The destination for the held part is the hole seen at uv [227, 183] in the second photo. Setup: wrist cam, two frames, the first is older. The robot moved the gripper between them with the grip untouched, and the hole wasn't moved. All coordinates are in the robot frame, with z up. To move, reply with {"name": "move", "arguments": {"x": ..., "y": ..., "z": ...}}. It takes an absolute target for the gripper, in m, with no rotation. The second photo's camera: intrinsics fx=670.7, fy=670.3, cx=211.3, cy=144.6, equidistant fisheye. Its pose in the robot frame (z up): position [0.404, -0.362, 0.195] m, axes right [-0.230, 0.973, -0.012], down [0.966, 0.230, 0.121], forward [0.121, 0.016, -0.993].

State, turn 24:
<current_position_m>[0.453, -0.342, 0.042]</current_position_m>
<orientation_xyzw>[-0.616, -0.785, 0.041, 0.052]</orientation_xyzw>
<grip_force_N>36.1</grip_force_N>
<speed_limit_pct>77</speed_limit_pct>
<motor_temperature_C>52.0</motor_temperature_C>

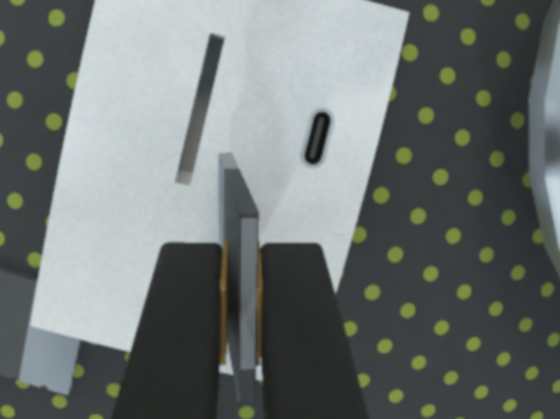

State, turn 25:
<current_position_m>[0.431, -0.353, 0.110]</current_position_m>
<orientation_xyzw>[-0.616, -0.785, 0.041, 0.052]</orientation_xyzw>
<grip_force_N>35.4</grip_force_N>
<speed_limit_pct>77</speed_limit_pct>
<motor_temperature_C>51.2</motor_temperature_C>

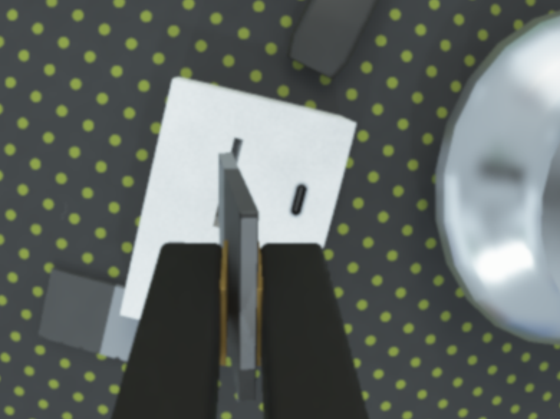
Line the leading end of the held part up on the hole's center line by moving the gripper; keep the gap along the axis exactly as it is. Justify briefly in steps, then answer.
Now at [0.431, -0.353, 0.110]
Move by [0.005, 0.002, 0.000]
x: 0.431 + 0.005 = 0.436
y: -0.353 + 0.002 = -0.351
z: 0.110 + 0.000 = 0.110
Answer: {"name": "move", "arguments": {"x": 0.436, "y": -0.351, "z": 0.110}}
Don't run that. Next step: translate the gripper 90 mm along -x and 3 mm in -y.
{"name": "move", "arguments": {"x": 0.341, "y": -0.356, "z": 0.110}}
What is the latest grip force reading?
35.4 N
